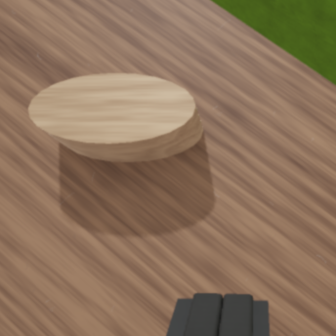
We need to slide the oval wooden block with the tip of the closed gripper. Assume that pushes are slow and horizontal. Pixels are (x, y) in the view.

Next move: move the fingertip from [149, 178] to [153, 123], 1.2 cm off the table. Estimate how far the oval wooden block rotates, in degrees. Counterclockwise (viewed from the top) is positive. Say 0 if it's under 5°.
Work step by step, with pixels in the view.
In the view, it goes mostly up.
The center of mass is at [121, 120]. Projected to the push's height, it's at [126, 125].
The push's line passes right of the center of mass.
Pushing up, right of the center of mass, turns it counterclockwise.
Answer: 24
